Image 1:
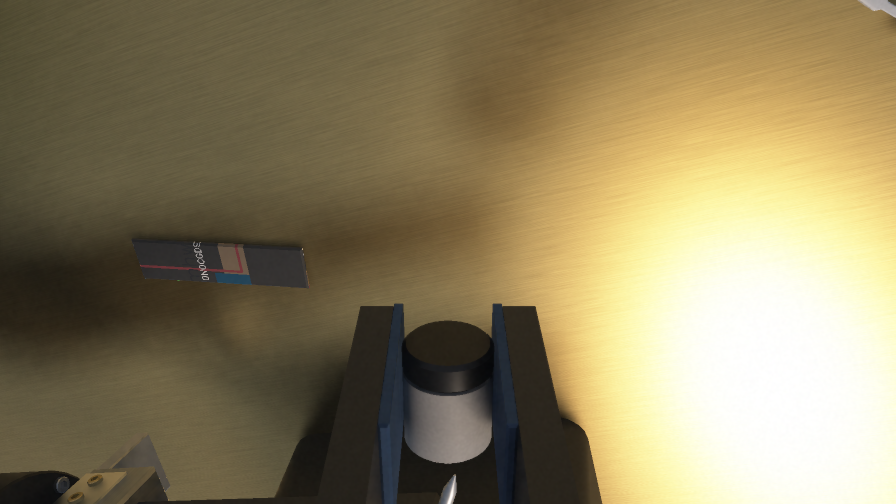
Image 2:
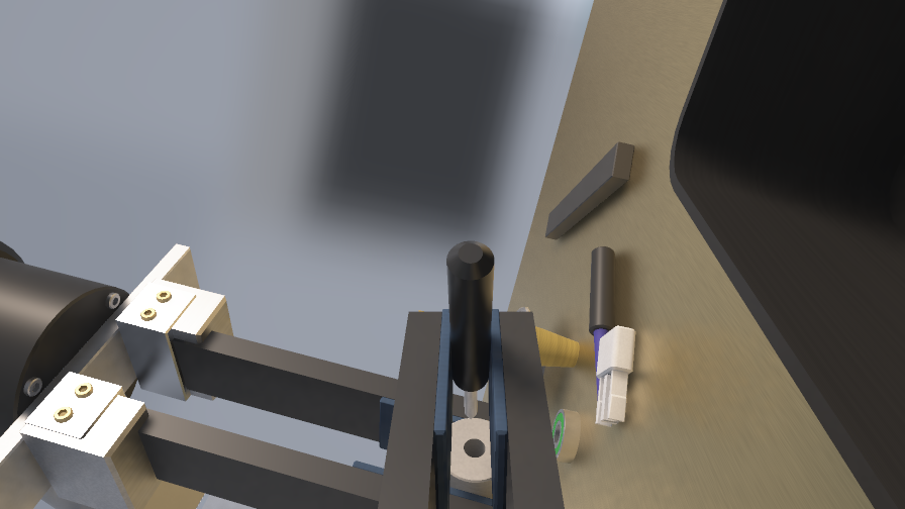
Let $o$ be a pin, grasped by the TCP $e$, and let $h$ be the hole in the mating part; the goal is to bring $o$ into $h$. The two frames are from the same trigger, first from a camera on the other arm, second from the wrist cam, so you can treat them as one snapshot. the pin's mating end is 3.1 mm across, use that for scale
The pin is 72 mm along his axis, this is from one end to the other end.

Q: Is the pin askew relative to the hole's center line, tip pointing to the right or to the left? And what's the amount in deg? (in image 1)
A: right, 14°
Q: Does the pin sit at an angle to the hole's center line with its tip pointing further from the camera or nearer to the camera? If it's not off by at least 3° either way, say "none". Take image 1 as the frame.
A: none
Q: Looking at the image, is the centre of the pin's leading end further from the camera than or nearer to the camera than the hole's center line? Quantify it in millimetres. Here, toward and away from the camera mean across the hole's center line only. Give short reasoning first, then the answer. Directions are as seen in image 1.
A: Image 1: tip at (455, 475), hole at (448, 434)
Image 2: tip at (470, 418), hole at (474, 448)
Let g be the gap along the axis, d the offset away from image 1's camera, and s the offset to the right in image 1
s ≈ 1.6 mm
In image 1 it looks 8.9 mm out along the axis: 0.77 g - 0.64 d = 8.9
In image 2 it looks -1.7 mm across the axis (right is positive): 0.99 d + 0.13 s = -1.7
Solving: g = 10.0 mm, d = -1.9 mm
Answer: nearer, 1.9 mm
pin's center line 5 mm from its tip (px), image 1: (449, 491)
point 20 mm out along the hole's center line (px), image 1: (448, 502)
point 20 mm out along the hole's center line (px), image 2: (479, 400)
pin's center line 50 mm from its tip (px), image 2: (470, 319)
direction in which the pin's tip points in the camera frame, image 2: [0.02, 0.58, 0.81]
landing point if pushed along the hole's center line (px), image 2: (468, 441)
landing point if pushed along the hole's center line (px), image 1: (455, 440)
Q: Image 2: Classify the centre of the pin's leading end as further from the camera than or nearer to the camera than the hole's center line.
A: further
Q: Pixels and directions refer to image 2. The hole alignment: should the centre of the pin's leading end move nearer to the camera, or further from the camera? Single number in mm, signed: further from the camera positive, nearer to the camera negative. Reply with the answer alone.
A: -1.9
